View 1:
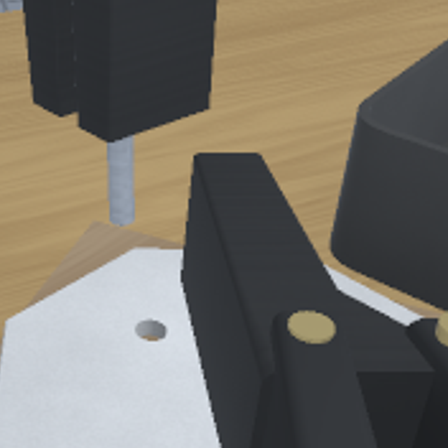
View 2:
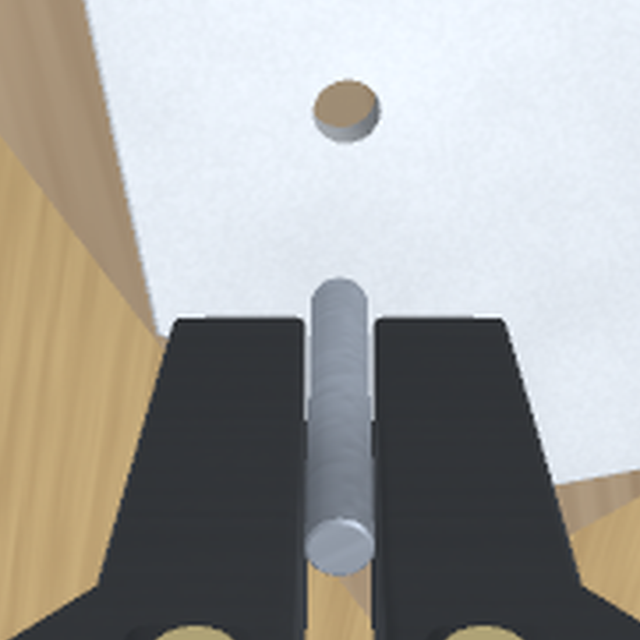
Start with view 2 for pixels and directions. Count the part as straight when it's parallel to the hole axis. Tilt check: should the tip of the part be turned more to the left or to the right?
left
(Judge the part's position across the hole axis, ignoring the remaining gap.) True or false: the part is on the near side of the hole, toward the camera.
False
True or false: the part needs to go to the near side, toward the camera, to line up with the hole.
True
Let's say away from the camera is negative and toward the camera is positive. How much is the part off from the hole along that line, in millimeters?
-5.3 mm
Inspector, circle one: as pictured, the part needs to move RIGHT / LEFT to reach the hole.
Right
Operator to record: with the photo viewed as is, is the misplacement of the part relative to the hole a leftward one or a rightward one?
Leftward
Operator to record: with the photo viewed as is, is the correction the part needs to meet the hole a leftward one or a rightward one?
Rightward
